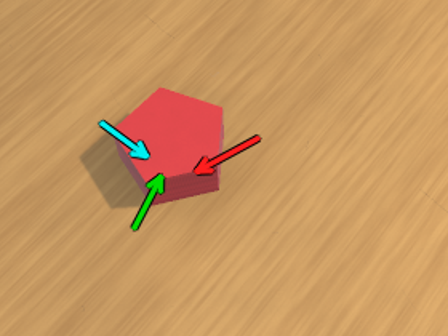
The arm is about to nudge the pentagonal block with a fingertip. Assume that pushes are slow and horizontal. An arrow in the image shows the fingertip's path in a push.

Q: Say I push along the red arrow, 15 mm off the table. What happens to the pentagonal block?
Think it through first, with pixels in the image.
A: The push goes from (257, 138) to (197, 171).
In the image, it goes mostly left.
The center of mass is at (173, 146).
The push's line passes below the center of mass.
Pushing left, below the center of mass, turns it clockwise.
Answer: It slides, and turns clockwise by about 35° (seen from above).
